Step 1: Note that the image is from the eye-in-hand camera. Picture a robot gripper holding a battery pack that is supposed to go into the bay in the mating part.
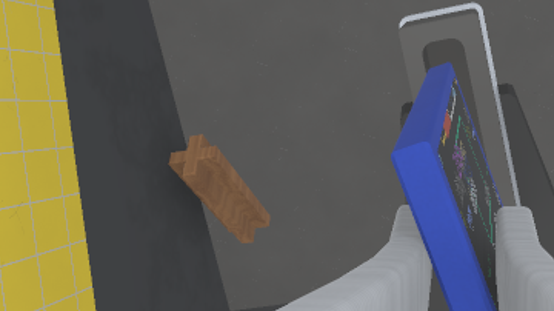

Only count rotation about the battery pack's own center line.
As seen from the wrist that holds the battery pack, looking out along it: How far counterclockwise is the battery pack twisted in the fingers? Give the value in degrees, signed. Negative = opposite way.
+20.1
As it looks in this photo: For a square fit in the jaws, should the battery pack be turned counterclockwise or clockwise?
Clockwise
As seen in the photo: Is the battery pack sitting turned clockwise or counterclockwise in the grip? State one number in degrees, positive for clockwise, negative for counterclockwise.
-20.1
